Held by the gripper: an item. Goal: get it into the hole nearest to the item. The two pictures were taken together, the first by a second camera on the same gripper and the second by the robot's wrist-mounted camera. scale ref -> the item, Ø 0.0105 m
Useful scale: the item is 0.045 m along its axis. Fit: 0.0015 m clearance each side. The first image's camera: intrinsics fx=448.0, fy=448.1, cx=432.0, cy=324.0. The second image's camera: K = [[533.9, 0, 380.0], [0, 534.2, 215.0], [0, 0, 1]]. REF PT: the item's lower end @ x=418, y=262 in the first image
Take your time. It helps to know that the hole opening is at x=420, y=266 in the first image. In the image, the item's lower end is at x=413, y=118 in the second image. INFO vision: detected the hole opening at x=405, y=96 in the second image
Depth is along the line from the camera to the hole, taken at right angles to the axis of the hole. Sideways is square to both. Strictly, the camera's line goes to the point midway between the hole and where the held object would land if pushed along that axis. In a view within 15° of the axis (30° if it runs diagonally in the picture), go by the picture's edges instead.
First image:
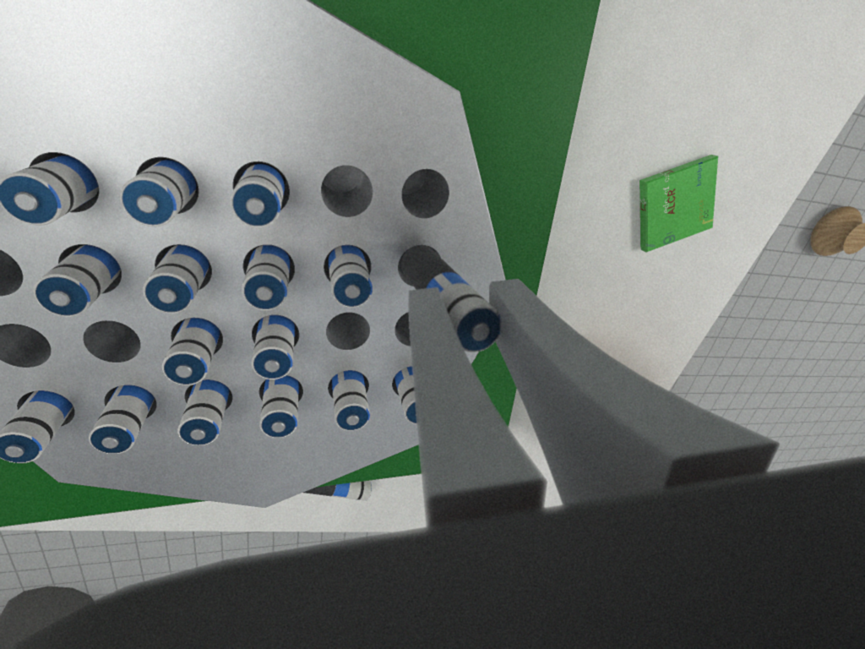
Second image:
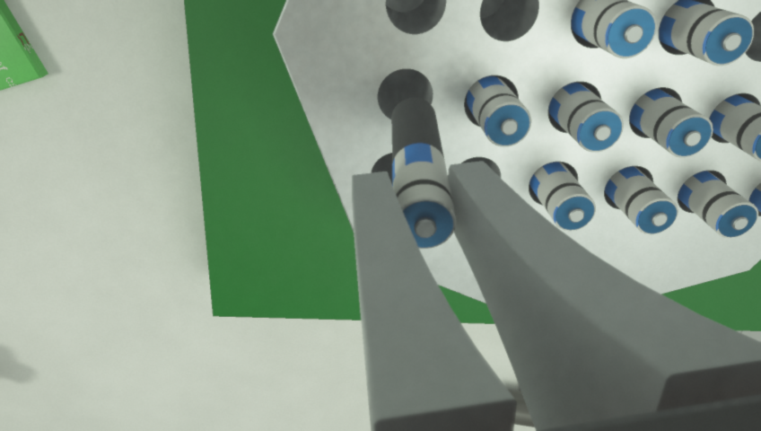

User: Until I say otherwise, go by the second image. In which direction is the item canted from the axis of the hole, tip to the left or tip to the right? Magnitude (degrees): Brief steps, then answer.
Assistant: Tip at x=413, y=118
30 mm back along its center line: x=420, y=182
If it were straight, that would be at x=431, y=174
The difference has a component of 13.2 px to the left
At about 5.35 px/mm, that's 13.2 / 5.35 = 2.5 mm
Its rear end leans asin(2.5 / 30) = 5° that way, so its tip points to the right
Answer: 5° right
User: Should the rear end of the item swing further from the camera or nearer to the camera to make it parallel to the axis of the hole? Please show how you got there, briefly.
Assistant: Tip at x=413, y=118
30 mm back along its center line: x=420, y=182
If it were straight, that would be at x=431, y=174
The difference has a component of 5.0 px further from the camera
At about 4.71 px/mm, that's 5.0 / 4.71 = 1.1 mm
Its rear end leans asin(1.1 / 30) = 2° that way, so its tip points nearer to the camera
Answer: Nearer
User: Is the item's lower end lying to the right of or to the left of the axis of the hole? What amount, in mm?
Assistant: 0.3 mm right
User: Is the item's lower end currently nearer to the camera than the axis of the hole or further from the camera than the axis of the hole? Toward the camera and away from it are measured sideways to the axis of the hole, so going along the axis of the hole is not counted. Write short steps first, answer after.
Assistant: The second image: tip at x=413, y=118, hole at x=405, y=96
The first image: tip at x=418, y=262, hole at x=420, y=266
Let g be the gap along the axis, d the offset away from the second image's camera, and s the offset to the right in the second image
s ≈ 0.3 mm
In the second image it looks 5.3 mm out along the axis: 0.32 g + 0.95 d = 5.3
In the first image it looks -1.1 mm out along the axis: 0.43 g - 0.9 d - 0.12 s = -1.1
Solving: g = 5.4 mm, d = 3.8 mm
Answer: Further
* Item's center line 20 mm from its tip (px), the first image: x=441, y=287
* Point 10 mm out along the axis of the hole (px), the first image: x=427, y=279
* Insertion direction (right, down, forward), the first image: [-0.23, -0.48, 0.84]
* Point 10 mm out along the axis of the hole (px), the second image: x=409, y=110
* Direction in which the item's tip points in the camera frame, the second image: [0.01, -0.56, 0.83]
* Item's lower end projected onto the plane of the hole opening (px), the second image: x=411, y=110
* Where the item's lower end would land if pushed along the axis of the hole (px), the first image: x=415, y=255
